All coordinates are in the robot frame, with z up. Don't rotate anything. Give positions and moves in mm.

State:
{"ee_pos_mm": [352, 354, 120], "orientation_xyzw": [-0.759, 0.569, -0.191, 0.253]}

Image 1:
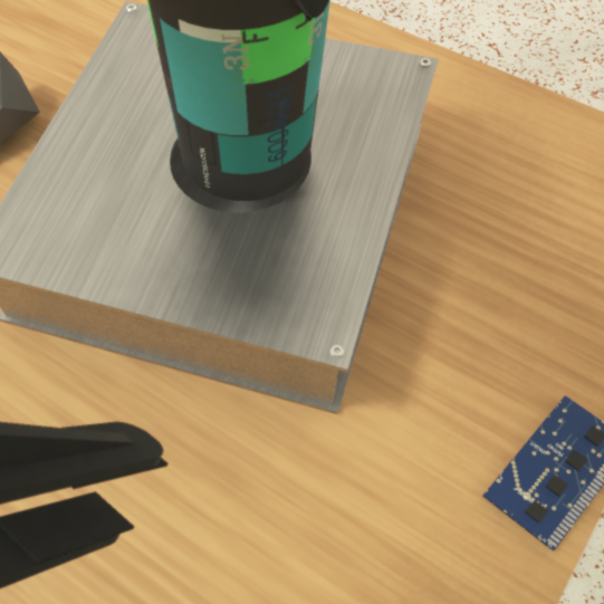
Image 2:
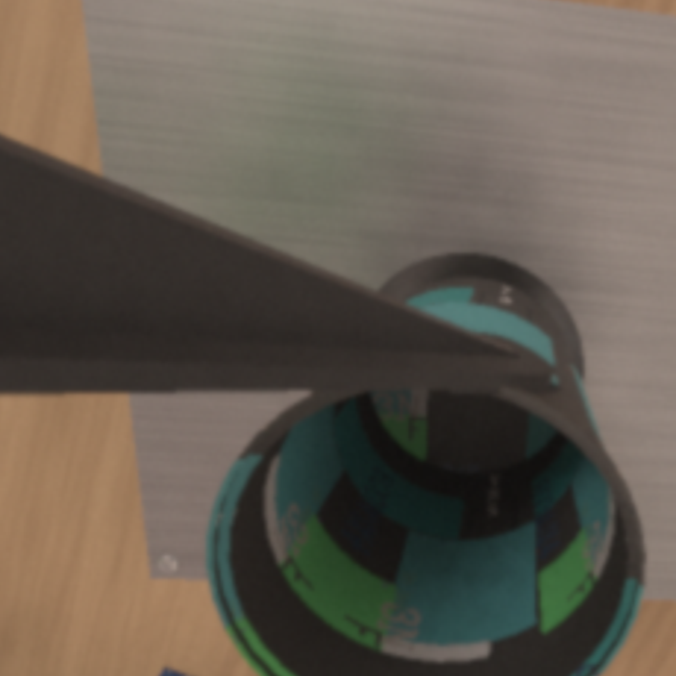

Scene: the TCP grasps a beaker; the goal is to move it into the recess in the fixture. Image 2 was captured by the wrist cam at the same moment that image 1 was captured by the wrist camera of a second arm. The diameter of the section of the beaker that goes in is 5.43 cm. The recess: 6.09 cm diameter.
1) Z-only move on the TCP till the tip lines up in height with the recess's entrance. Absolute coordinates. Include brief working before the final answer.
Now at [352, 354, 120]
Move by [0, 0, -3]
x: 352 + 0 = 352
y: 354 + 0 = 354
z: 120 - 3 = 117
=> [352, 354, 117]
